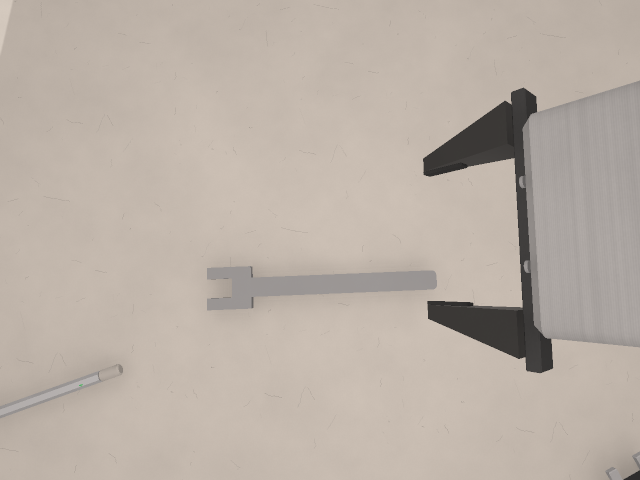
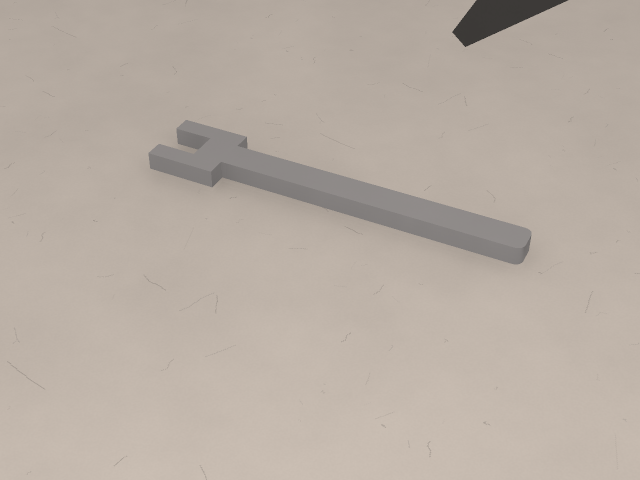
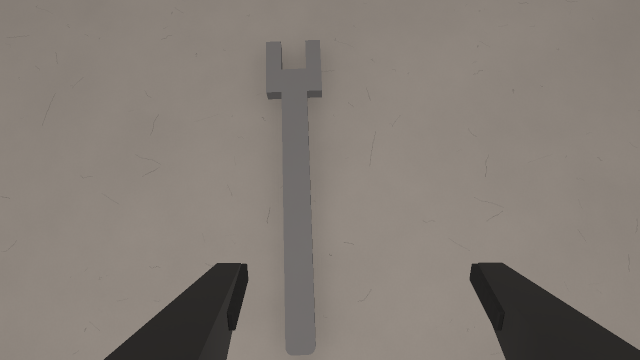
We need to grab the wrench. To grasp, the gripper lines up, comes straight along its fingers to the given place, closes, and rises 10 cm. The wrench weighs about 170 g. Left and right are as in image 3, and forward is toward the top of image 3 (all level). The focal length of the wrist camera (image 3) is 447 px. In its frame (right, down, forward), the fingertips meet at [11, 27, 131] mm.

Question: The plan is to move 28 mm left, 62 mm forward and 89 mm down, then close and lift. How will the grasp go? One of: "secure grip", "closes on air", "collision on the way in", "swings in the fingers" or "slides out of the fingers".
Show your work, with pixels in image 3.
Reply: Open fingertips: [228, 167] and [351, 167]
Their height above the table: 7 mm
Way in: clear.
The fingers overlap it by 4 mm from their tips.
Width at the pads: 13 mm
Once gripped, the pads press on it head-on.
Weight: about 170 g
Center of mass: [296, 169]
The pads can hold that.
Answer: secure grip
